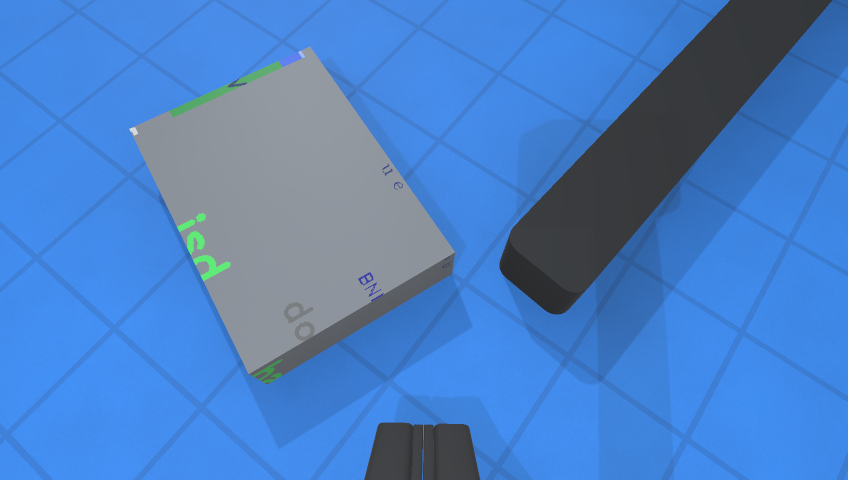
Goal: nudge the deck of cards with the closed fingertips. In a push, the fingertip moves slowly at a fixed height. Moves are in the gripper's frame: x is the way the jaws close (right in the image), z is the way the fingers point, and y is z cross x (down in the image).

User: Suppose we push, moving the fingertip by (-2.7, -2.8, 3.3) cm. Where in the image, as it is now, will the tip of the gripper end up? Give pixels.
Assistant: (335, 286)

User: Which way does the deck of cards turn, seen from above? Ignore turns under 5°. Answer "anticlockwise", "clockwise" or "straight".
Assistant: straight

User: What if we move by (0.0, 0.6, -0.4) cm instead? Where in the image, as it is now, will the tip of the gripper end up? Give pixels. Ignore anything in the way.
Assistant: (422, 478)
